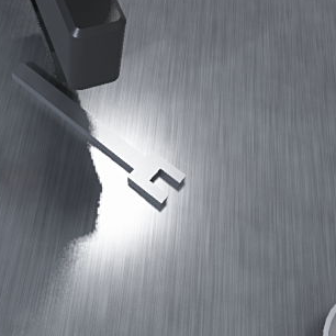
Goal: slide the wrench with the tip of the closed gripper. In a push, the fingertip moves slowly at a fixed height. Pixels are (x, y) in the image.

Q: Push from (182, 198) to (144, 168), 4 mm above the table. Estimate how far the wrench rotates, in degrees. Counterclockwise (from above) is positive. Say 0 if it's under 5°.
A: 0
